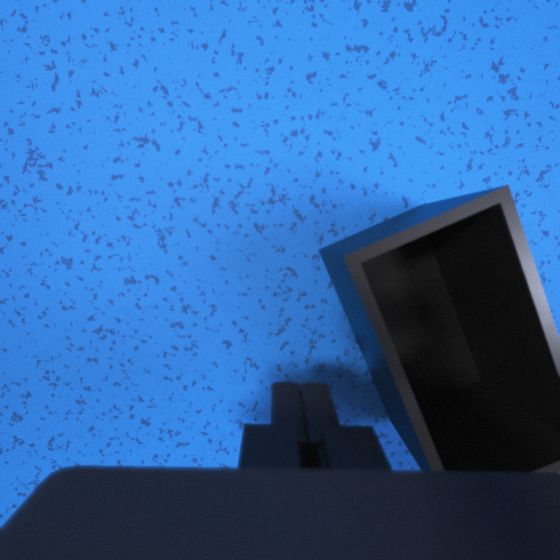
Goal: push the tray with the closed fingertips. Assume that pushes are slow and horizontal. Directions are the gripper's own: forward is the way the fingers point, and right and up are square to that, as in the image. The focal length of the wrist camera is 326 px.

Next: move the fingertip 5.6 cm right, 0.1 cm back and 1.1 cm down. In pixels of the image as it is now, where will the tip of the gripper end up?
(456, 445)

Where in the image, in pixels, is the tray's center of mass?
(428, 331)

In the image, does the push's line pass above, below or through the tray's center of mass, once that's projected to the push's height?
Below it

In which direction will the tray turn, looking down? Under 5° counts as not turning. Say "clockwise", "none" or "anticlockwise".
anticlockwise

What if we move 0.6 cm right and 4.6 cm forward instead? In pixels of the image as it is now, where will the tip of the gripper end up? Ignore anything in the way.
(305, 357)

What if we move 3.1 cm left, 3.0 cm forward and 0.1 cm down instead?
(221, 371)

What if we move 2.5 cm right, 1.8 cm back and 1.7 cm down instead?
(384, 501)

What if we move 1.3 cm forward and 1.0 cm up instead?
(297, 369)

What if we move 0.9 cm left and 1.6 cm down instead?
(271, 454)

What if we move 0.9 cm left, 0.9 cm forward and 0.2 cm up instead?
(272, 392)

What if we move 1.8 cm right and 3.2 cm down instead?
(343, 492)
